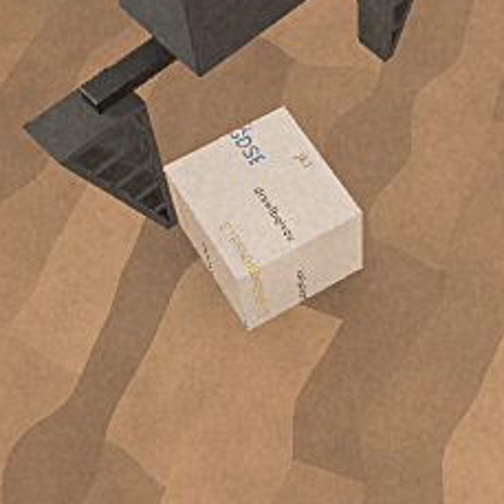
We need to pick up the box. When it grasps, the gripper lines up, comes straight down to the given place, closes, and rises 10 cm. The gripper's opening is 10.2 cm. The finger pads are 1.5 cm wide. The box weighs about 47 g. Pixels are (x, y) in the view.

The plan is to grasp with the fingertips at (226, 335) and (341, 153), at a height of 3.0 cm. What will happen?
It's held firmly, and lifts cleanly.
